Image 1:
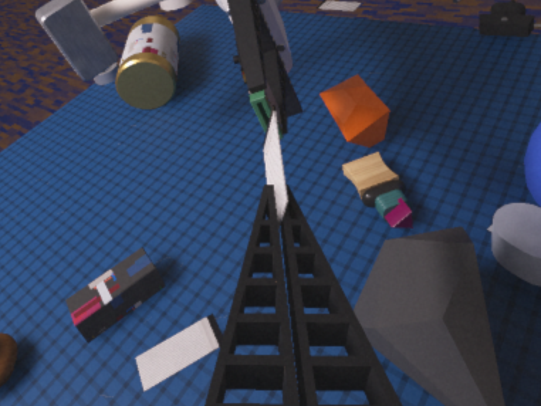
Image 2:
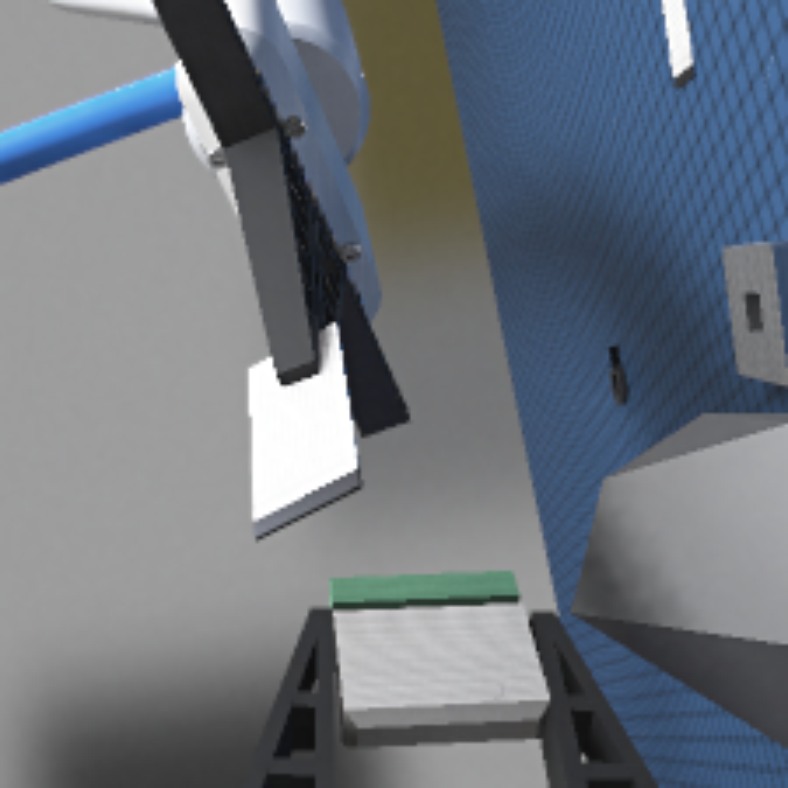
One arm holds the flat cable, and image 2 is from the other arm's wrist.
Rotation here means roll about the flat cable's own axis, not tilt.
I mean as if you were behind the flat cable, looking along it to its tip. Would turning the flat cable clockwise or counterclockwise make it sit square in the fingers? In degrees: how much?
9° counterclockwise
